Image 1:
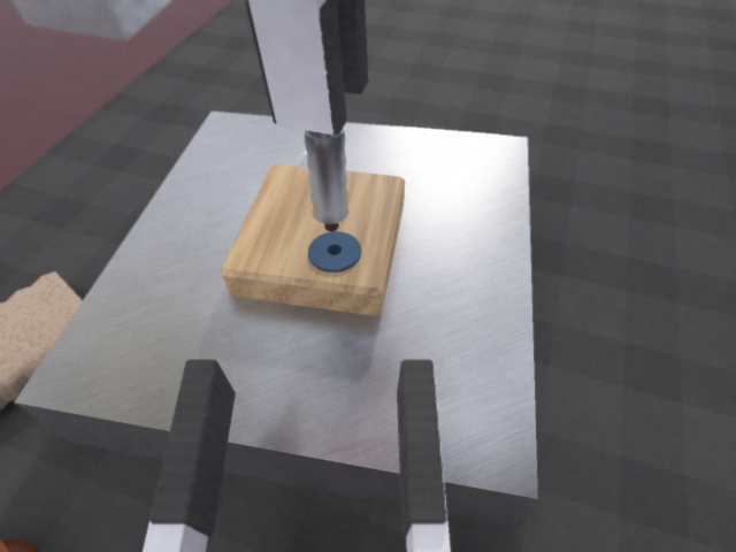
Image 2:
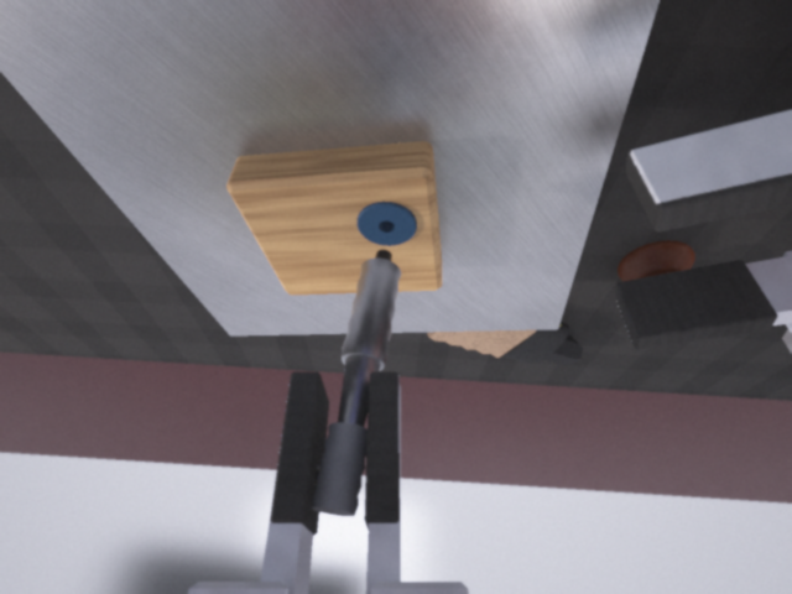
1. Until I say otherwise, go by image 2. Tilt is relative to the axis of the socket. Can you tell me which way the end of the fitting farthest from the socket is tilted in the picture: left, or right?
Left
